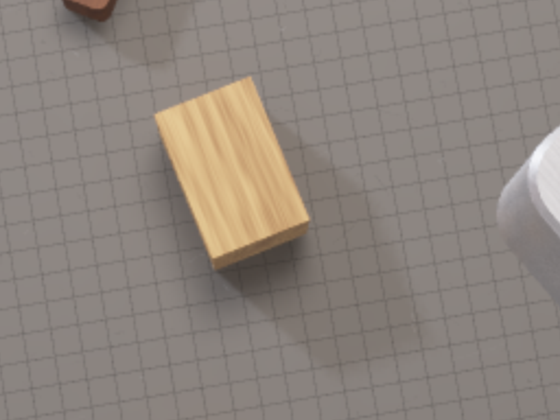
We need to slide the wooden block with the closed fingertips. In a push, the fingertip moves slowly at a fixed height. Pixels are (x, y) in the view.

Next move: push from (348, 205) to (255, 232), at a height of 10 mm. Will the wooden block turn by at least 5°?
Yes.

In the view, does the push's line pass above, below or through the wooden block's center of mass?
Below it

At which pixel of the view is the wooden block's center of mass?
(232, 175)

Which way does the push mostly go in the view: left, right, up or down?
left
